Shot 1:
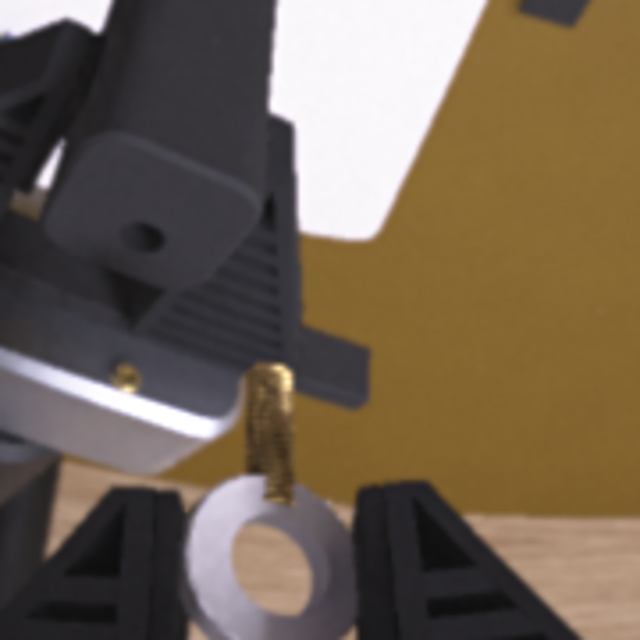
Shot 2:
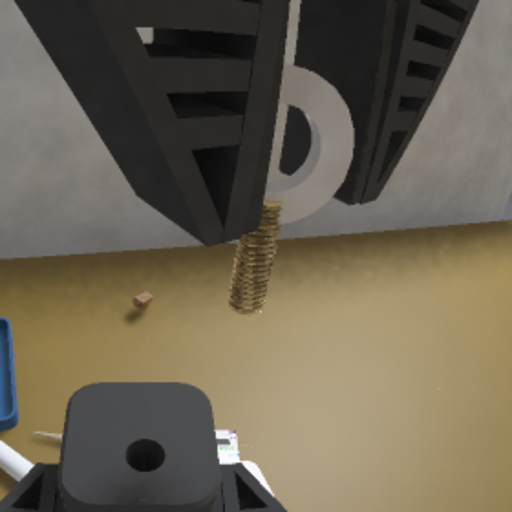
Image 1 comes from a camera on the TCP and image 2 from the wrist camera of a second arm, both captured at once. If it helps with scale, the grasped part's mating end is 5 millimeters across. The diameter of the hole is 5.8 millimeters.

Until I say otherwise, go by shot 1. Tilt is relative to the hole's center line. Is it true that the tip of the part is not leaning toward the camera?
Yes

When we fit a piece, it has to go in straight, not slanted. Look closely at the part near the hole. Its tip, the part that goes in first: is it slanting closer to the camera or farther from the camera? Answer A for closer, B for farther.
B

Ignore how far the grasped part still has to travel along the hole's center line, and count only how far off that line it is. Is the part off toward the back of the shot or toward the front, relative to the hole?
Toward the front

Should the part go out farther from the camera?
Yes

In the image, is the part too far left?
No

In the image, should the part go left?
Yes

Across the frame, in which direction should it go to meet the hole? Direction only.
left

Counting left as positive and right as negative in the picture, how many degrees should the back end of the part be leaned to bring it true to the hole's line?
4°

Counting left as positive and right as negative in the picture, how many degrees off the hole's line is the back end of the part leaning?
-4°
